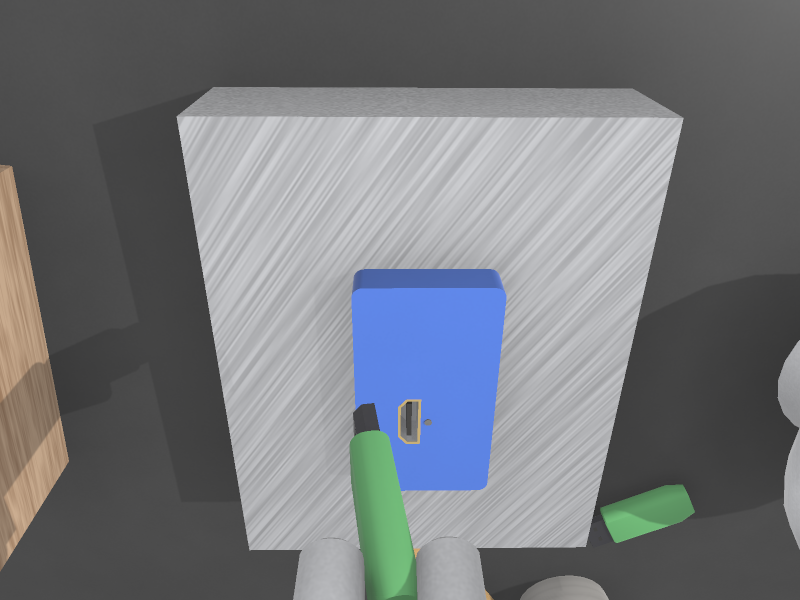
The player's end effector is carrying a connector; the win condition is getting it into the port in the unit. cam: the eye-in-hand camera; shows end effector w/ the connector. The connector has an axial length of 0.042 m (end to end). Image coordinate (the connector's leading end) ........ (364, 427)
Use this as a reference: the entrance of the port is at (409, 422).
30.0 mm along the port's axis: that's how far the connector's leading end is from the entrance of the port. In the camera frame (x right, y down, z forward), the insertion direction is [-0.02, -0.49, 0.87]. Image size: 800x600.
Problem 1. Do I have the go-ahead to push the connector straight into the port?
Not yet. Swing the connector's rear end 9.1 deg left and 4.2 deg to the near side, pivoting on its tip. Move the connector 1.1 cm right and 2.4 cm to the far side. Then slide it straight in.
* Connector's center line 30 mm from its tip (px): (385, 551)
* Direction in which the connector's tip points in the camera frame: [-0.17, -0.55, 0.82]
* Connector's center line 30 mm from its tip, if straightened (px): (358, 545)
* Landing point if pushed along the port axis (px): (368, 348)
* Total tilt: 10.0 deg
